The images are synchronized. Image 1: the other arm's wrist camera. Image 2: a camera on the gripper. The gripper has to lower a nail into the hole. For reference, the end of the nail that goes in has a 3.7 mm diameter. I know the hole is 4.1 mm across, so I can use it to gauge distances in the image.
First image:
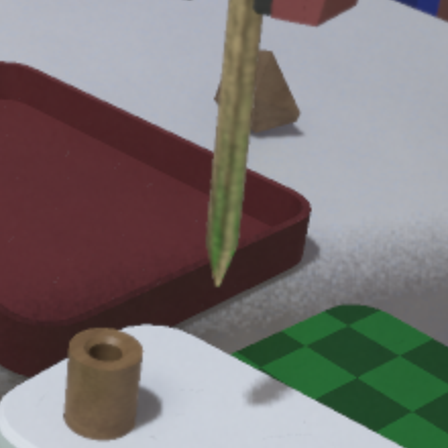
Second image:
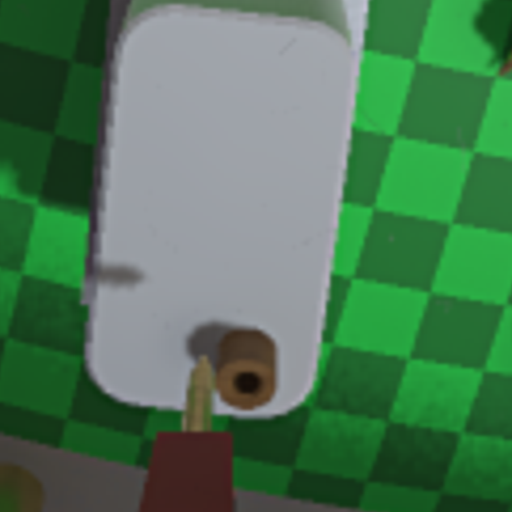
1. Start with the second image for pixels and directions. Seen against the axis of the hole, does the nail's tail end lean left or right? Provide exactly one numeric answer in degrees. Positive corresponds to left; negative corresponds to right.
1
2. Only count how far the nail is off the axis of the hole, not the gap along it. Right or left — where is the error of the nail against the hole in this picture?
Left
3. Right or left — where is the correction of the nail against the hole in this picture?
Right
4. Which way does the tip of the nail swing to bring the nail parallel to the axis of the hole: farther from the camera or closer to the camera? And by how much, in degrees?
3° farther
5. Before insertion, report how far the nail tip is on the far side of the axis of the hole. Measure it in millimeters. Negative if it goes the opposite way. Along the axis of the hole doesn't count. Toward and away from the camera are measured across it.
-10.5
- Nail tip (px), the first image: (217, 285)
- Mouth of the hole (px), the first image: (106, 348)
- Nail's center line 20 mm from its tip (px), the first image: (234, 121)
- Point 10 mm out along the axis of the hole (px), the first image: (112, 277)
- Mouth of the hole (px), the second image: (246, 385)
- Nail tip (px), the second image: (204, 357)
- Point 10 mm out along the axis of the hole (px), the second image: (245, 418)
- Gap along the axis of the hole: 10.9 mm
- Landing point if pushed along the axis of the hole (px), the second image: (207, 322)
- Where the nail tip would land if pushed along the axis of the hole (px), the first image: (206, 363)
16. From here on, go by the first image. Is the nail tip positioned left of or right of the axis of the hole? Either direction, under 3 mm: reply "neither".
Right
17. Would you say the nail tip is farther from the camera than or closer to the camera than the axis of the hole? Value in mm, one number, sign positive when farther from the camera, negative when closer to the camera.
-0.5
